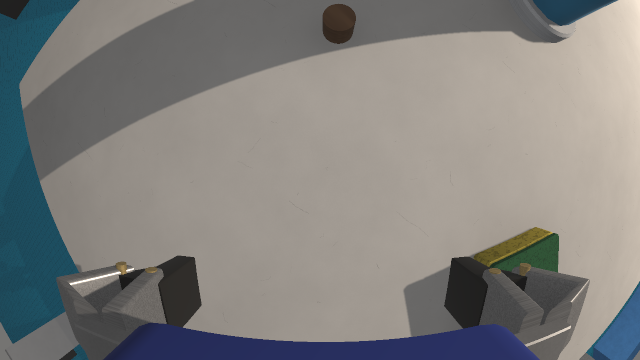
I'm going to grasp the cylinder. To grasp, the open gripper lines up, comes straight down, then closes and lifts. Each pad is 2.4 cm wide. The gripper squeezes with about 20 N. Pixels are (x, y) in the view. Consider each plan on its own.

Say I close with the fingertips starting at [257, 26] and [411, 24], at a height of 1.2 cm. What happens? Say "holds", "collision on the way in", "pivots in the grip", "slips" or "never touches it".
holds

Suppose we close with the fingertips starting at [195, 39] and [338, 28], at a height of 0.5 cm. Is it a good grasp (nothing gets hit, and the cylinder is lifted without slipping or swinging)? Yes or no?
No

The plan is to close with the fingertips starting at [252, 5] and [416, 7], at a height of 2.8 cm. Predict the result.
The fingers miss it, and close on air.
